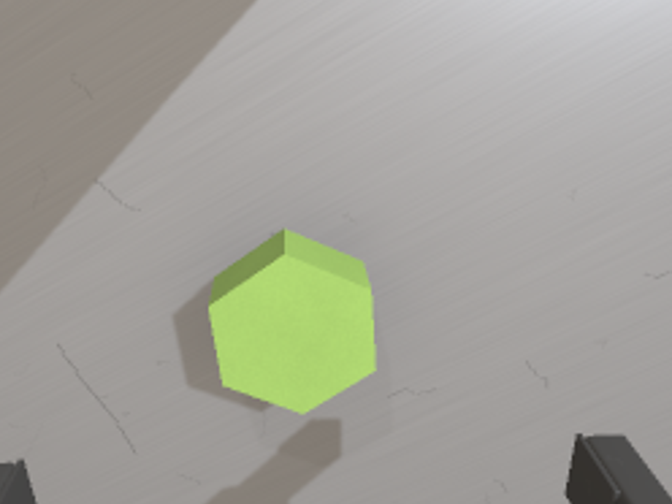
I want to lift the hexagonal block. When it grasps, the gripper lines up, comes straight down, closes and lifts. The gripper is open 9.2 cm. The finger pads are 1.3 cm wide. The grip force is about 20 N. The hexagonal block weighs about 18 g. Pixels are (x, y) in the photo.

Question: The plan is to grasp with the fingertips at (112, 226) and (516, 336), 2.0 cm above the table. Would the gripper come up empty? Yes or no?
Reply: Yes
